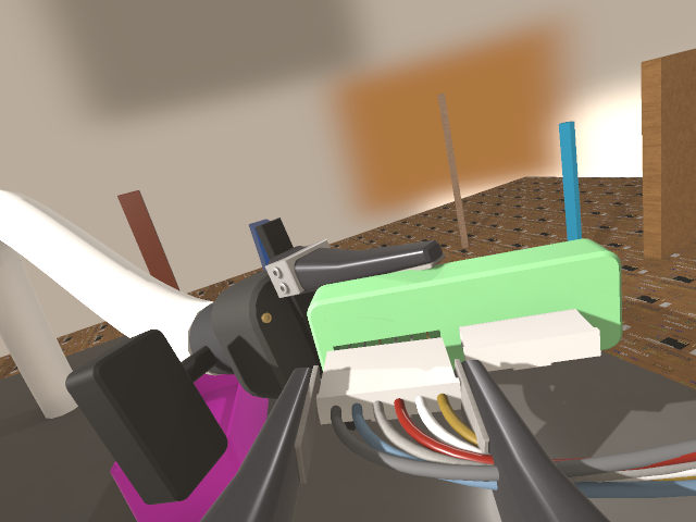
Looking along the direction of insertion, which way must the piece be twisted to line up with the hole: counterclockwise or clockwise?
counterclockwise
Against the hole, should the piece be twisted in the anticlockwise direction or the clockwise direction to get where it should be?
anticlockwise
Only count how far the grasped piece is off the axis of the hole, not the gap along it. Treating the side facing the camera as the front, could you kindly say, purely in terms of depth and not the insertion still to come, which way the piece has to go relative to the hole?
Toward the back
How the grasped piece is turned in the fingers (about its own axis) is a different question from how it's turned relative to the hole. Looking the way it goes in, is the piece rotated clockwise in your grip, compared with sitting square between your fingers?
No
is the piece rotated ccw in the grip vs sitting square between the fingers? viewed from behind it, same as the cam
yes
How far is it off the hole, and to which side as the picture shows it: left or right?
1 mm to the left
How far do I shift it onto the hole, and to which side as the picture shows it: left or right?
1 mm to the right
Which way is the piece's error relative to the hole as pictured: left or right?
Left
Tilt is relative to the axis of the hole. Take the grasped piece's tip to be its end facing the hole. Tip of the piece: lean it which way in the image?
Right
